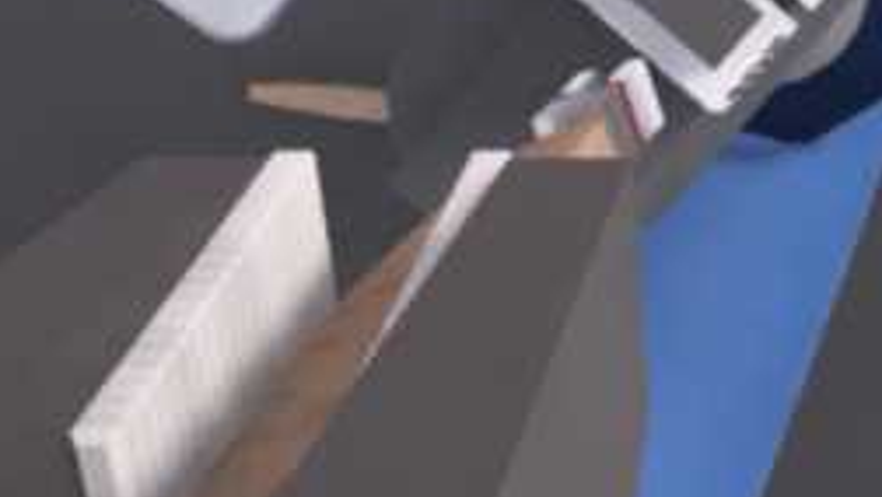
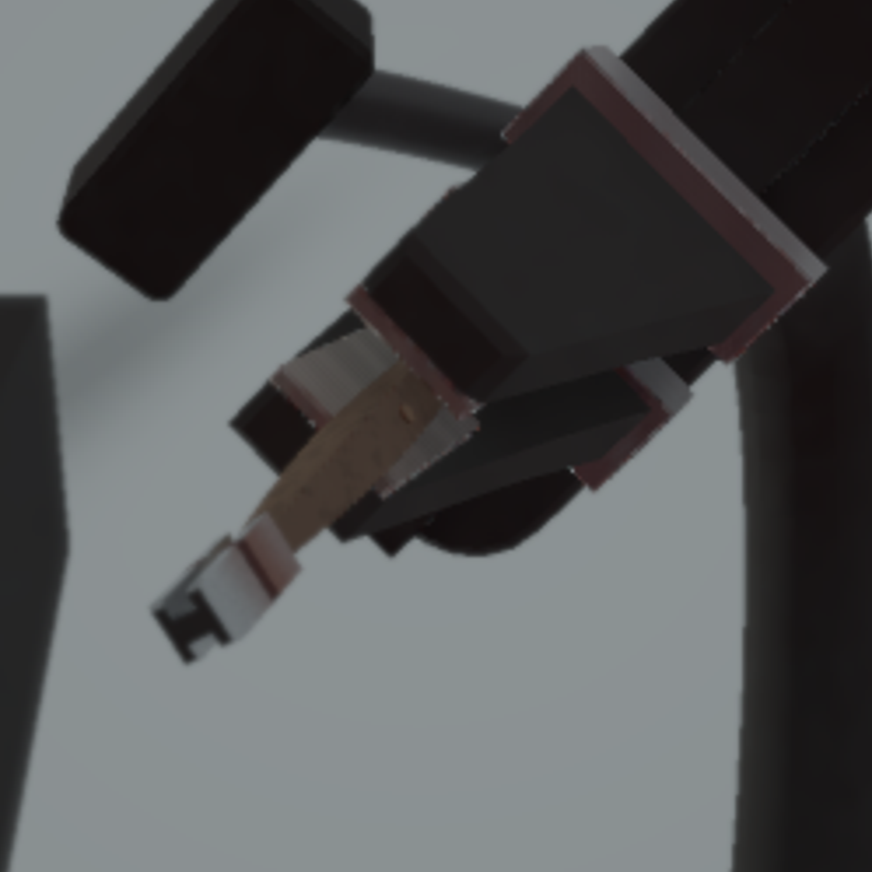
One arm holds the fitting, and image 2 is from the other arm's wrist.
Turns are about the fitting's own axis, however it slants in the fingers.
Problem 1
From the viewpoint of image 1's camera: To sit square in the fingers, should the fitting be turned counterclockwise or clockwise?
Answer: Clockwise

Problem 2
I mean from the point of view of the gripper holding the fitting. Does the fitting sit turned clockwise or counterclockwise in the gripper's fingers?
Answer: Counterclockwise

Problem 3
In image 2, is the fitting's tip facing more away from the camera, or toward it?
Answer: Toward
